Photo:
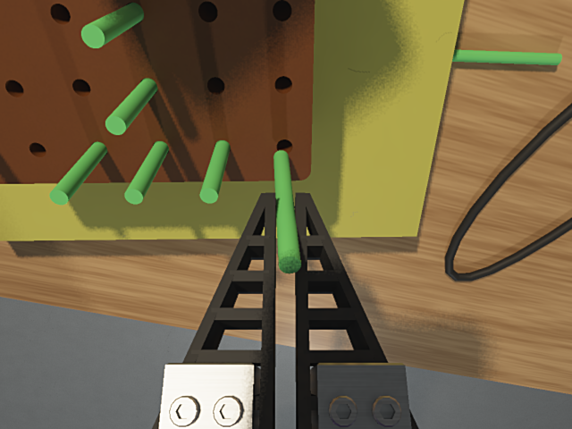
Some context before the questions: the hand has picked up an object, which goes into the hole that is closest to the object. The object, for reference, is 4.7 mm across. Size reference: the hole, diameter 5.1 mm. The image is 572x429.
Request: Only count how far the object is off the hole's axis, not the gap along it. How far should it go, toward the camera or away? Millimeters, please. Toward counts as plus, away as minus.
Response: +2.2 mm
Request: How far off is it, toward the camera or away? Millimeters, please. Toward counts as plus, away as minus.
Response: -2.2 mm
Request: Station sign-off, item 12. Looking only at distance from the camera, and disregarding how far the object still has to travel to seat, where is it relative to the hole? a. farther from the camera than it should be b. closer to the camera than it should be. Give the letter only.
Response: a
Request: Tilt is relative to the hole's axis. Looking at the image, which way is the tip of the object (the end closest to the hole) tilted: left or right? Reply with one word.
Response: left
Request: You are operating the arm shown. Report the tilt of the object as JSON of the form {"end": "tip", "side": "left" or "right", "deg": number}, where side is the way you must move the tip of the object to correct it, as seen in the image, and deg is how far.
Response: {"end": "tip", "side": "right", "deg": 3}
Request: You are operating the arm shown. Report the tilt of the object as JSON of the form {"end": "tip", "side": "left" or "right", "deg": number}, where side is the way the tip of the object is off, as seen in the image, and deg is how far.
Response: {"end": "tip", "side": "left", "deg": 3}
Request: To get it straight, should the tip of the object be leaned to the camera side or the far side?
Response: Lean it 2° to the camera side.
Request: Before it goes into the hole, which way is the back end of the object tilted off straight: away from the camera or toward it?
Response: The back end is tilted 2° toward the camera.
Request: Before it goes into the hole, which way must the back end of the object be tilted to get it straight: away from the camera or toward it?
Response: The back end must be tilted 2° away from the camera.
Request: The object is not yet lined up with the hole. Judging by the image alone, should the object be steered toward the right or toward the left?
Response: Toward the right
